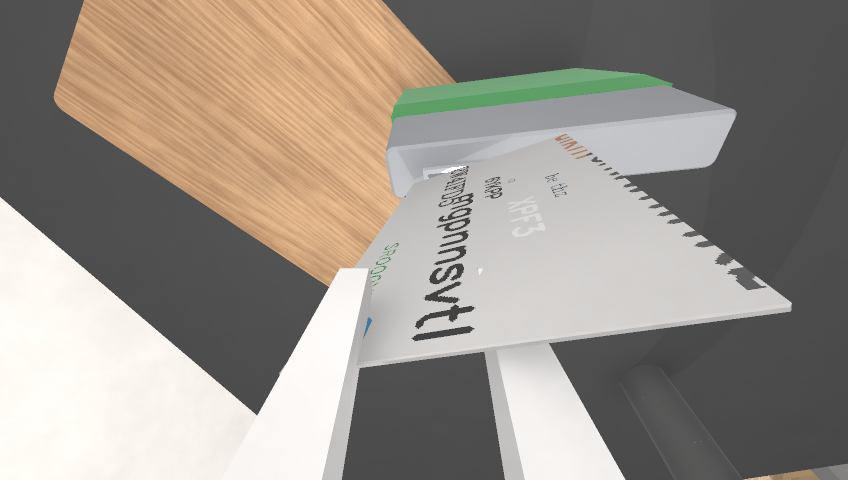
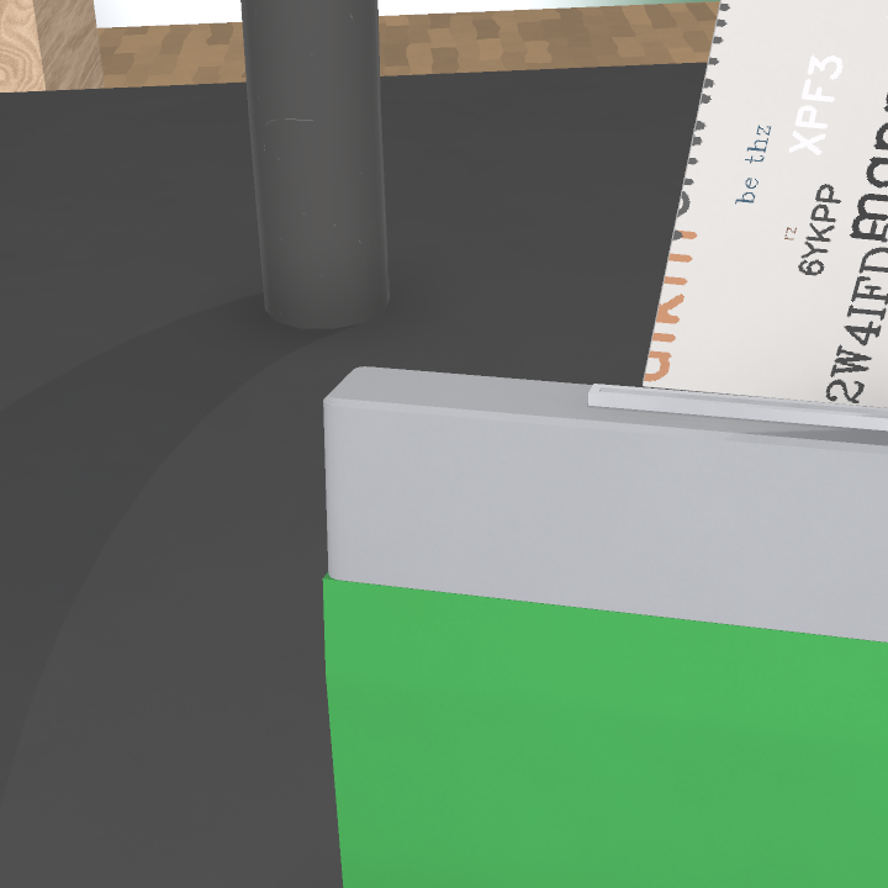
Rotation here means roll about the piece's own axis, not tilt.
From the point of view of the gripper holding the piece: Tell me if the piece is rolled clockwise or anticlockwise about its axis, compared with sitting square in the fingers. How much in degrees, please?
Anticlockwise, 21°
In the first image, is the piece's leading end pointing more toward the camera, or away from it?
Away
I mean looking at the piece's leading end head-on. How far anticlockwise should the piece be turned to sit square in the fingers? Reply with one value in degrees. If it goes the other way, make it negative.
21
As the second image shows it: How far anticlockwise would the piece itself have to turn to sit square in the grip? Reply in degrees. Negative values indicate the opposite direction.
-21
